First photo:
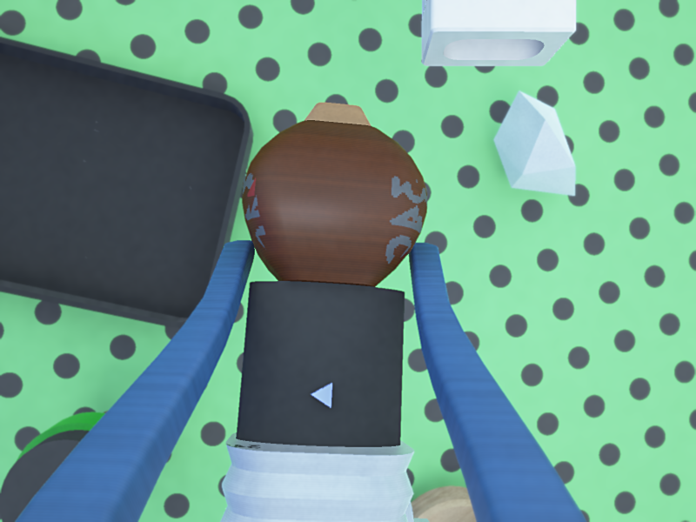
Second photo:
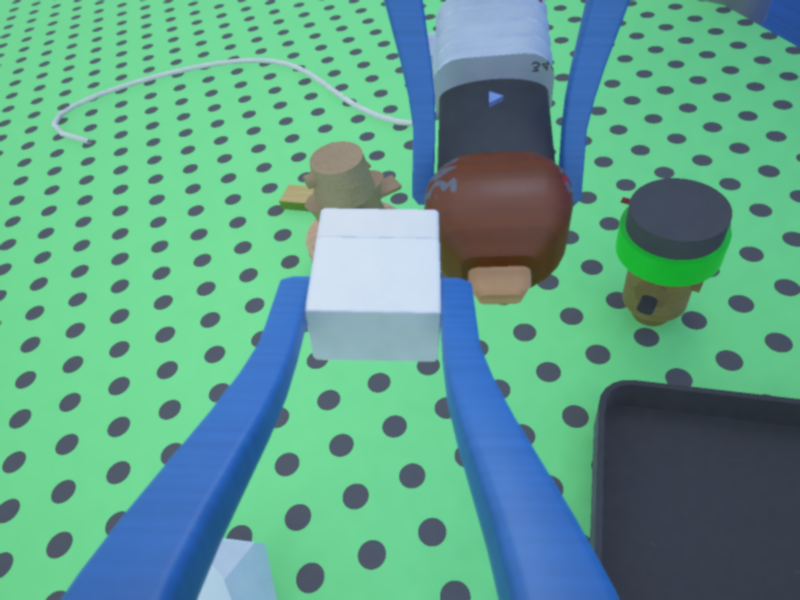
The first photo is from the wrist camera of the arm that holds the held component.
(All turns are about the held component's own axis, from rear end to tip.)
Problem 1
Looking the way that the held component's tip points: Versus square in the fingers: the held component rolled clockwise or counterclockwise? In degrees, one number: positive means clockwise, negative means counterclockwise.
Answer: 7
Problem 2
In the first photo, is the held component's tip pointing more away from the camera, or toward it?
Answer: away
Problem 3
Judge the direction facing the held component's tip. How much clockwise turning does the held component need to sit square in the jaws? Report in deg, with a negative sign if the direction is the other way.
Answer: 7
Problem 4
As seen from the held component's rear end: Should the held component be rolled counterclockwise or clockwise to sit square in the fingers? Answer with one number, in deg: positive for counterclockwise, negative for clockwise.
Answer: 7
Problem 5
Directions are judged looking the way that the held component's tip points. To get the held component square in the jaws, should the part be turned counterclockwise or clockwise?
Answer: counterclockwise
